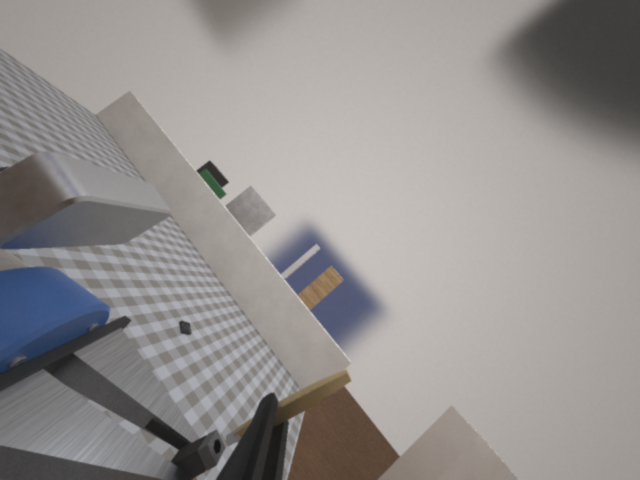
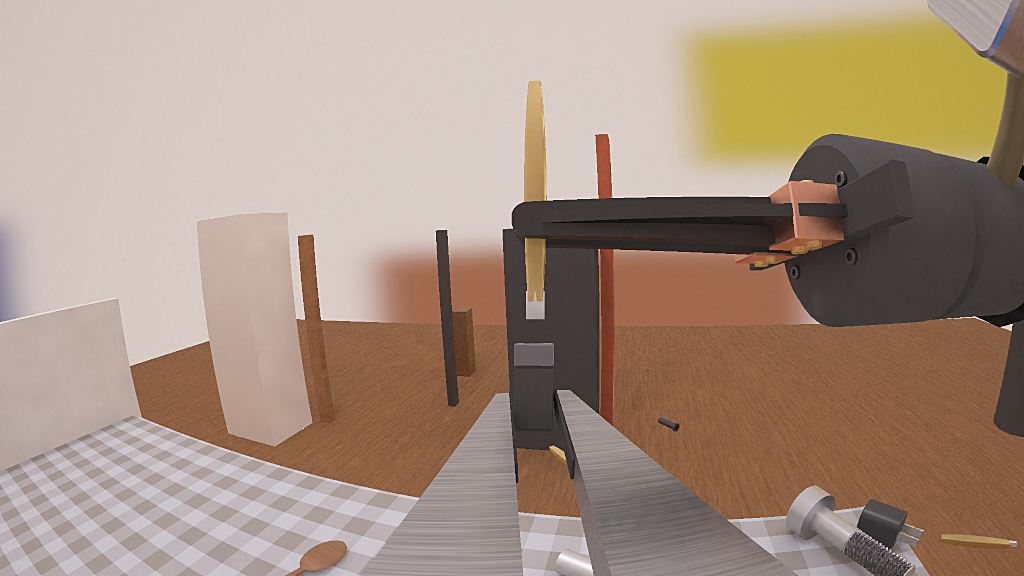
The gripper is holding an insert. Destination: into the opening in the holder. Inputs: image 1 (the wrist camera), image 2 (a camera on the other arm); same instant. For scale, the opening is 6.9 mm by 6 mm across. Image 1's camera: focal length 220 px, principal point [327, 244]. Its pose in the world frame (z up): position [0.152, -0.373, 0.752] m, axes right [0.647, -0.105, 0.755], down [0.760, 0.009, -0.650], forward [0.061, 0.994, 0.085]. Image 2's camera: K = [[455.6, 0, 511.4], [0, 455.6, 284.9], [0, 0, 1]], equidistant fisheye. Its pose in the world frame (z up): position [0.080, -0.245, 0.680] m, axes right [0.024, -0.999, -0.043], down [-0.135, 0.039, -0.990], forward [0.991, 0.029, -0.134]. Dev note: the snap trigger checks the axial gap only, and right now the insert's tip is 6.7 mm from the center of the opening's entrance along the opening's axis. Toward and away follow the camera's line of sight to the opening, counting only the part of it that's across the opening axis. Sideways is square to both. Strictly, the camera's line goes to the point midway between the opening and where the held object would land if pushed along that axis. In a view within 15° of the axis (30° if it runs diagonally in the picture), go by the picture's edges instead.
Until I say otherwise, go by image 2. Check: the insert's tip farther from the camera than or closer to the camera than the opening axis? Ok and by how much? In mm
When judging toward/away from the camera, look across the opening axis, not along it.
0 mm
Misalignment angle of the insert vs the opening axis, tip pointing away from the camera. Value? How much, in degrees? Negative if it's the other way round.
0
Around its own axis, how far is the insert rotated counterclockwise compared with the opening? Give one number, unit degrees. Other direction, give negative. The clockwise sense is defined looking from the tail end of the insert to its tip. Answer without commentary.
1
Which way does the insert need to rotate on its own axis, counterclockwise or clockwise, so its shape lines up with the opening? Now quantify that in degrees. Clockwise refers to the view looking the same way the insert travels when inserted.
1° clockwise
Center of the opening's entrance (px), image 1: [217, 446]
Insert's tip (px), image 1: [228, 440]
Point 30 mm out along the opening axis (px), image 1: [267, 418]
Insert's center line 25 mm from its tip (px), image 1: [270, 417]
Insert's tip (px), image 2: [535, 319]
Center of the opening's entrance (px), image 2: [534, 343]
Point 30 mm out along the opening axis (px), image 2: [535, 237]
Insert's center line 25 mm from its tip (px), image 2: [535, 231]
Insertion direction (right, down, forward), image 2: [-0.01, 0.99, -0.10]
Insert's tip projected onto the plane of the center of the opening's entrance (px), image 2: [535, 343]
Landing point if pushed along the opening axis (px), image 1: [217, 446]
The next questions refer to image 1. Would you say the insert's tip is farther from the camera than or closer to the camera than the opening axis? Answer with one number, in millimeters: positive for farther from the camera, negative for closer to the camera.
0
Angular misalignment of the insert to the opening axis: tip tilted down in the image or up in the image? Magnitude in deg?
0°
